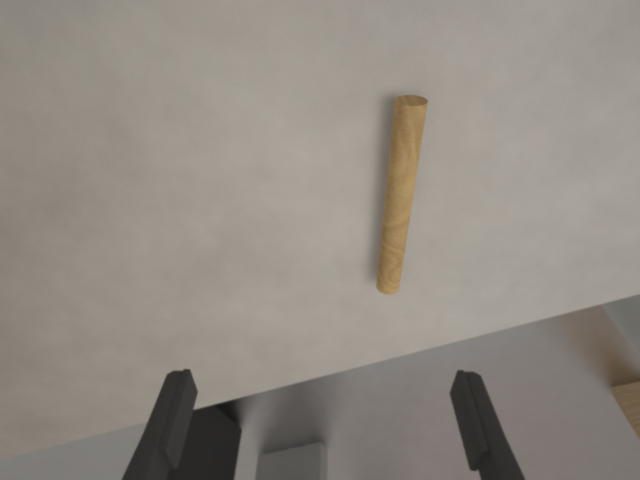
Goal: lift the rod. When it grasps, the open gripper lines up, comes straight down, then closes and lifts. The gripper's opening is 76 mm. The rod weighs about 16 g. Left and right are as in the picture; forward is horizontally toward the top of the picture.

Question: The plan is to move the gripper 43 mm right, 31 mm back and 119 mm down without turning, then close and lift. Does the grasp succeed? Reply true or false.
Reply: false

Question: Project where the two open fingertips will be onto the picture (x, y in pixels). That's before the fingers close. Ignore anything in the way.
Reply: (332, 225) and (466, 225)

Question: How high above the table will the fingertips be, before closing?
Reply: 23 mm

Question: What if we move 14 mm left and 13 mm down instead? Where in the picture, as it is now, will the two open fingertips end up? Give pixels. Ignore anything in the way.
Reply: (162, 343) and (399, 343)

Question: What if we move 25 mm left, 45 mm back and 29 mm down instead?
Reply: (172, 380) and (353, 381)

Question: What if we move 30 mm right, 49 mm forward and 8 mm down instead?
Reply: (292, 231) and (618, 232)
